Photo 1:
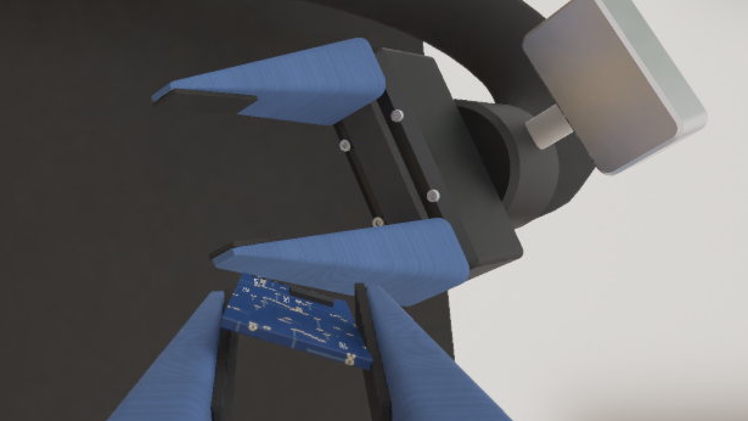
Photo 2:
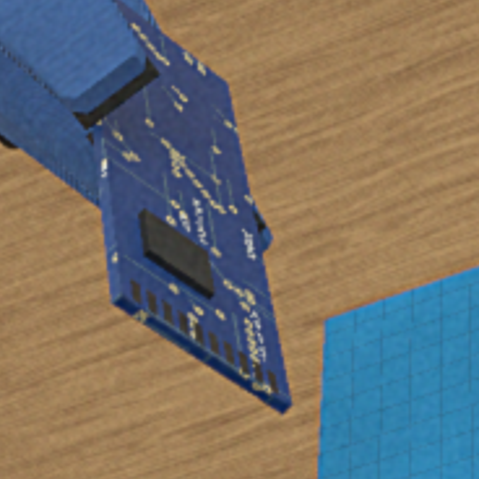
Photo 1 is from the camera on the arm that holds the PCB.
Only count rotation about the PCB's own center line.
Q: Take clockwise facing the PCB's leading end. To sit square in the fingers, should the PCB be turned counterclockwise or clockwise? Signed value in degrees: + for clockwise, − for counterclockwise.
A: +18.2
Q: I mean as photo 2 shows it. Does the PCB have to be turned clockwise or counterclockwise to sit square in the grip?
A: Clockwise
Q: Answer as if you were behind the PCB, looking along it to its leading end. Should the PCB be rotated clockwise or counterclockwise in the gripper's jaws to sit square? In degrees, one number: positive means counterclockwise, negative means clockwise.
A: +18.2
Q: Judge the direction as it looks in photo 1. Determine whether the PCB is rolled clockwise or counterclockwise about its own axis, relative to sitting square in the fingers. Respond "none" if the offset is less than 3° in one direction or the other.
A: Clockwise
